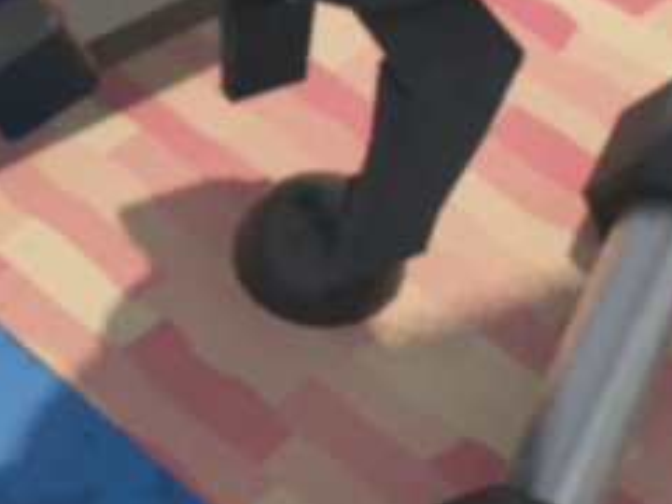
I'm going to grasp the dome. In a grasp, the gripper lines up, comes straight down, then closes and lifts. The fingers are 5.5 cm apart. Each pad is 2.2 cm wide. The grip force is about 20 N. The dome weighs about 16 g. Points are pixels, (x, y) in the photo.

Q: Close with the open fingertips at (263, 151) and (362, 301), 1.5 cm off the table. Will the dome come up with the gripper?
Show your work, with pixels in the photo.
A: Way in: clear.
The fingers overlap it by 0.9 cm from their tips.
They meet a corner or a slope.
That's too steep for friction to hold.
Answer: No
